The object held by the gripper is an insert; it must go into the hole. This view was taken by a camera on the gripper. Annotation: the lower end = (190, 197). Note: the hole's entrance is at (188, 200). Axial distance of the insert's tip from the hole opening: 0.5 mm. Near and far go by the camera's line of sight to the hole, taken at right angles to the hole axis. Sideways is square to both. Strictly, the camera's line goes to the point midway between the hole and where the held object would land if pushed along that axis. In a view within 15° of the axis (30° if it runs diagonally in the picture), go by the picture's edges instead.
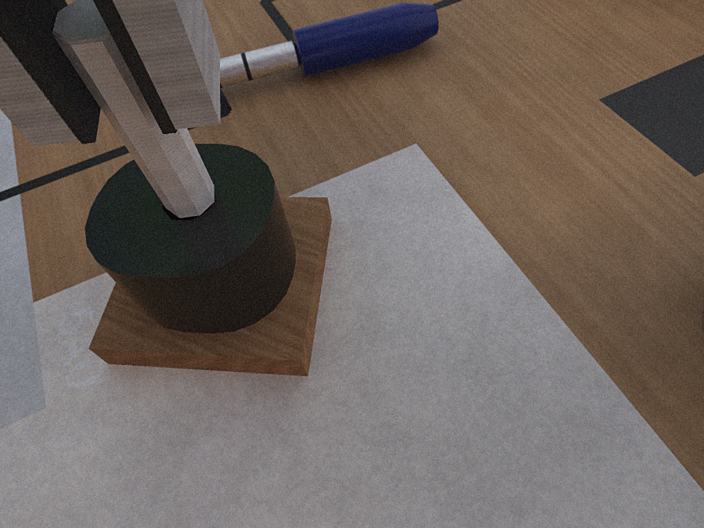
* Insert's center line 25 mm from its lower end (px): (110, 54)
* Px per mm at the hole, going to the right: 7.0
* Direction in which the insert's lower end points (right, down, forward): [0.05, 0.47, 0.88]
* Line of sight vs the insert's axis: 41°
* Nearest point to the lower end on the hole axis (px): (187, 198)
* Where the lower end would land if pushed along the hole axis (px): (192, 200)
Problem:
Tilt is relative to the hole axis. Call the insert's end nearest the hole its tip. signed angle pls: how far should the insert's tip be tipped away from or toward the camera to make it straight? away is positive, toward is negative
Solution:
-6°
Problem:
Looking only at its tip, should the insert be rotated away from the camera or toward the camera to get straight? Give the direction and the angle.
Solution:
Toward the camera, 6°
